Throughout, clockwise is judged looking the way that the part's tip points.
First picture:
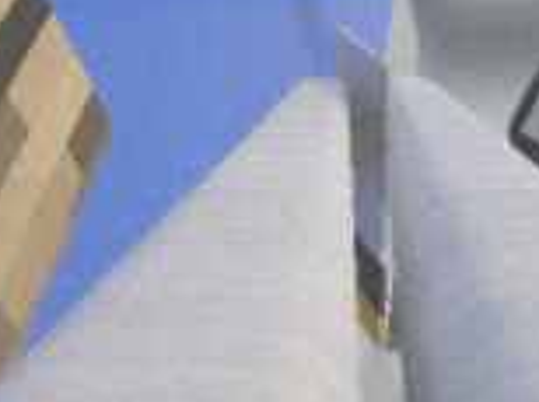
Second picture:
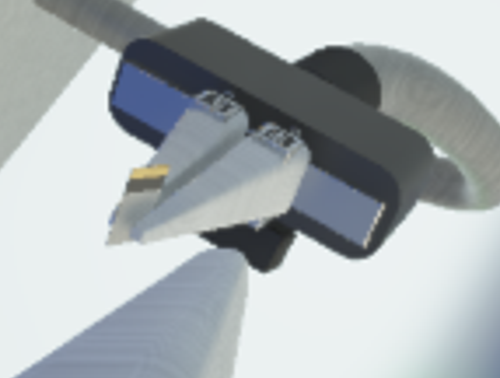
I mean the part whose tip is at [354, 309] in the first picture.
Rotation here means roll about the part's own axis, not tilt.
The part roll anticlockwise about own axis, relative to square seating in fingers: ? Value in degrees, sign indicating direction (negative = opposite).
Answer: 17.4
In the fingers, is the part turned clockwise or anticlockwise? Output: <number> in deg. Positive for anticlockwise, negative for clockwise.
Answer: 17.4
